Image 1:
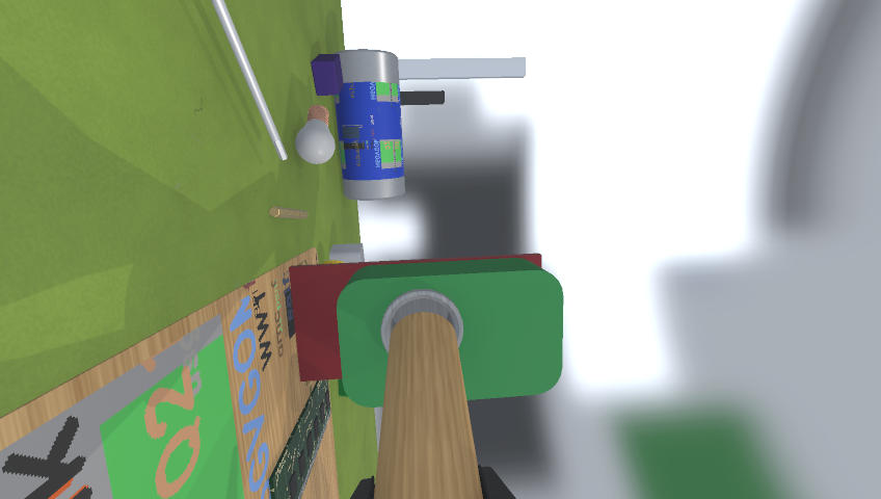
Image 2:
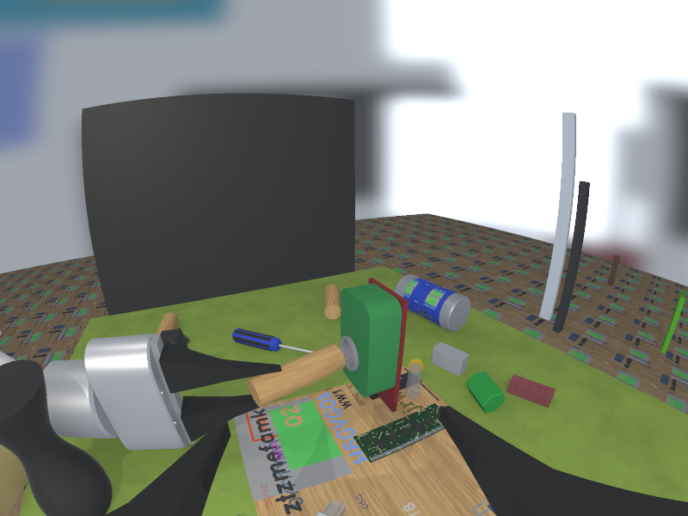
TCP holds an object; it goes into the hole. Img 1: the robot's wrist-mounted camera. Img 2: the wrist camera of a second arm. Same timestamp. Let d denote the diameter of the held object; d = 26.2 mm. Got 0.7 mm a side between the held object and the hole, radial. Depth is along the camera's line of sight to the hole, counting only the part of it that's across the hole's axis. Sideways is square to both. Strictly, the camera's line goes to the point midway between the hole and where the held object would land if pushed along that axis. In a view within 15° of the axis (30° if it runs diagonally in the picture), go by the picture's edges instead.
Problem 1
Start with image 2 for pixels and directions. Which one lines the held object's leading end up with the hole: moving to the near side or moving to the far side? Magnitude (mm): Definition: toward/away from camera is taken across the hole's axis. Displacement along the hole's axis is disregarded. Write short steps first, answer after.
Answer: Image 2: leading end at (336, 356), hole at (347, 353)
Image 1: leading end at (423, 340), hole at (422, 331)
Let g be the gap along the axis, d the offset away from image 2's camera, and s the offset downward in image 2
s ≈ -0.3 mm
In image 2 it looks 10.4 mm out along the axis: 0.94 g + 0.34 d = 10.4
In image 1 it looks 3.5 mm out along the axis: 0.36 g - 0.76 d + 0.54 s = 3.5
Solving: g = 10.9 mm, d = 0.4 mm
Answer: 0.4 mm to the near side
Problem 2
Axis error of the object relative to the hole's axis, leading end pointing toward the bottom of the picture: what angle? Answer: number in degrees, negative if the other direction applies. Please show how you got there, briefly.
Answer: Leading end at (336, 356)
50 mm back along its center line: (290, 377)
If it were straight, that would be at (285, 368)
The difference has a component of 9.6 px toward the bottom of the picture
At about 1.12 px/mm, that's 9.6 / 1.12 = 8.6 mm
Its rear end leans asin(8.6 / 50) = 10° that way, so its leading end points toward the top of the picture
Answer: -10
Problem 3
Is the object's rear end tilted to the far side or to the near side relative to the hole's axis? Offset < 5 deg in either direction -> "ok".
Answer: near side
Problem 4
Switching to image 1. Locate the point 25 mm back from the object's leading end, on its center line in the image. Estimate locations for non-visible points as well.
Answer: (424, 386)
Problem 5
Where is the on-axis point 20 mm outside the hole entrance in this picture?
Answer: (424, 351)
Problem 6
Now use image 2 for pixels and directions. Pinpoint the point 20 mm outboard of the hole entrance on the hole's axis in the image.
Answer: (327, 359)
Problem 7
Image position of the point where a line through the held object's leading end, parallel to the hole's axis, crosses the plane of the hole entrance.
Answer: (346, 353)
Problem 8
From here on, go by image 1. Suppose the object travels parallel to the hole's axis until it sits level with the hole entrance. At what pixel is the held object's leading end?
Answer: (422, 330)
